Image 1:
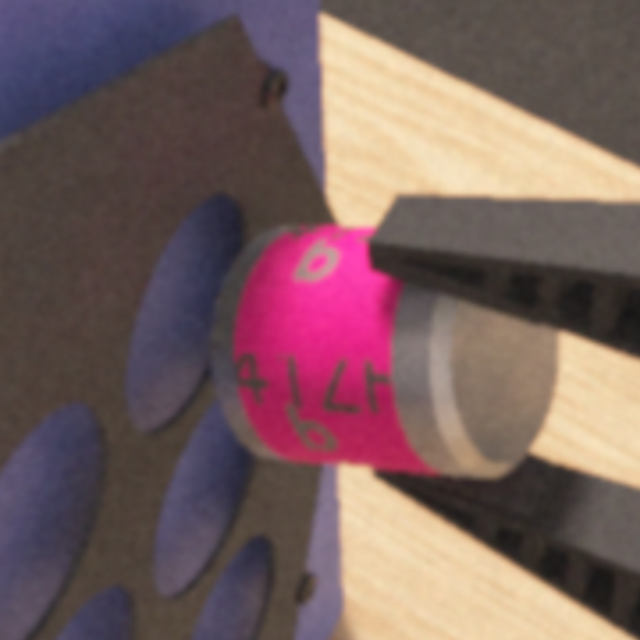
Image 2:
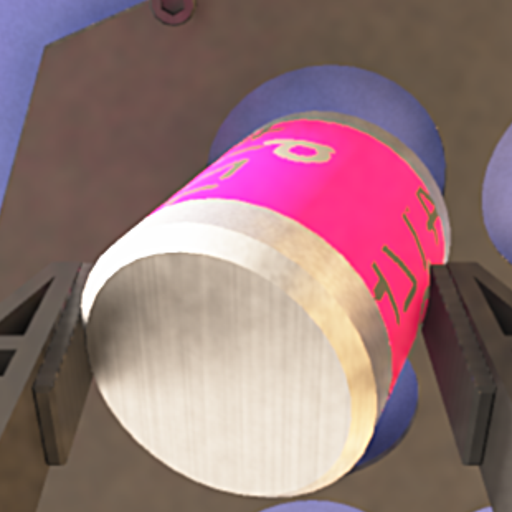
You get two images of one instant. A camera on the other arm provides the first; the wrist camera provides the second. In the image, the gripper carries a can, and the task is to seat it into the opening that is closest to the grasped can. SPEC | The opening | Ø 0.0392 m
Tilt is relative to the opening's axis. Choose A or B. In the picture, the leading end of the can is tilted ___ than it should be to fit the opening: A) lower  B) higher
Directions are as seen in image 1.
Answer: A
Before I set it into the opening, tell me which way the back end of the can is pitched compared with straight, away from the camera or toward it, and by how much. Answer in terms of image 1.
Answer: Toward the camera by 19°
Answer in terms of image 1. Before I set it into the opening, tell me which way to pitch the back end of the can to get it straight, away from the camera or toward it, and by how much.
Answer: Away from the camera by 19°
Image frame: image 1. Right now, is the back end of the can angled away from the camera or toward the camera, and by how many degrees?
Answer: Toward the camera, 19 degrees
